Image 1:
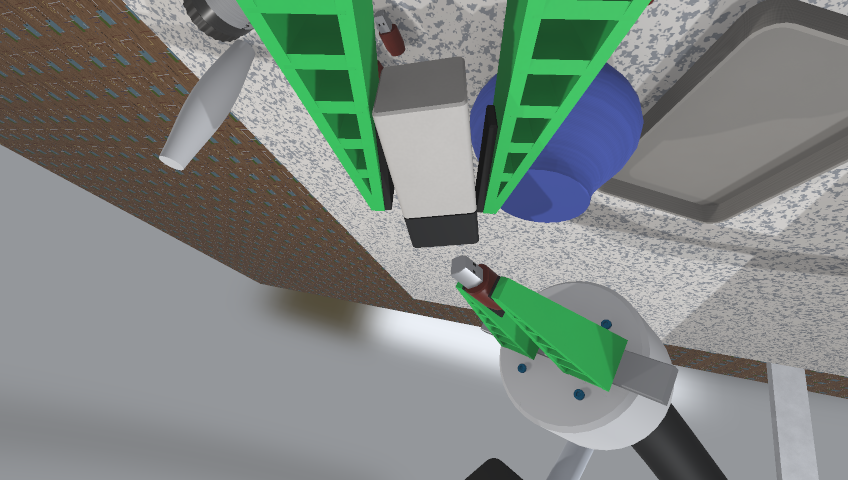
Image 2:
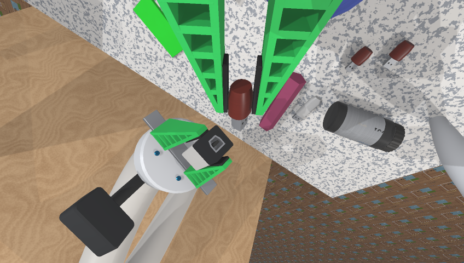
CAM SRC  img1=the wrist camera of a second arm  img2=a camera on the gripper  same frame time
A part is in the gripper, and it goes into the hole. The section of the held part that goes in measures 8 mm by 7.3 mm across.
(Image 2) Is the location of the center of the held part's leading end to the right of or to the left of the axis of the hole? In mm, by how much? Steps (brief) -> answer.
Tip at x=238, y=125, hole at x=216, y=143
Gap along the axis ≈ 30.9 mm
Pushed straight in, it lands at x=219, y=138
Its miss has a component of 2.6 px to the right
Scale that way ≈ 1.26 px/mm
Offset = 2.6 / 1.26 = 2.1 mm
Answer: right, 2.1 mm
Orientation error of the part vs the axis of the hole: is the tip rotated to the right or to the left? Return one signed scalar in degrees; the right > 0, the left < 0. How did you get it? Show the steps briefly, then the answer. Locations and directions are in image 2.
Tip at x=238, y=125
30 mm back along its center line: x=241, y=86
If it were straight, that would be at x=267, y=106
The difference has a component of 21.8 px to the left
At about 1.76 px/mm, that's 21.8 / 1.76 = 12.4 mm
Its rear end leans asin(12.4 / 30) = 24° that way, so its tip points to the right
Answer: +24
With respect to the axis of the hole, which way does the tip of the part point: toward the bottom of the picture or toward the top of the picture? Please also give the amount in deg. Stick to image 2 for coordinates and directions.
down, 19°
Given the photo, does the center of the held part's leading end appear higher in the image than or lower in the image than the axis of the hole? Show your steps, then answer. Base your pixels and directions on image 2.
Tip at x=238, y=125, hole at x=216, y=143
Gap along the axis ≈ 30.9 mm
Pushed straight in, it lands at x=219, y=138
Its miss has a component of 5.3 px toward the top of the picture
Scale that way ≈ 1.3 px/mm
Offset = 5.3 / 1.3 = 4.1 mm
Answer: higher
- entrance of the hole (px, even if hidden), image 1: x=445, y=219
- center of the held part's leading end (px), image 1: x=458, y=264
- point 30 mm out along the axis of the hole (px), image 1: x=454, y=272
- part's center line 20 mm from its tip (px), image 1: x=487, y=287
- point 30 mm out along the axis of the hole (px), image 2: x=235, y=131
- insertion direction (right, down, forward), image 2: [-0.46, 0.28, 0.84]
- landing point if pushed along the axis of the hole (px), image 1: x=449, y=209
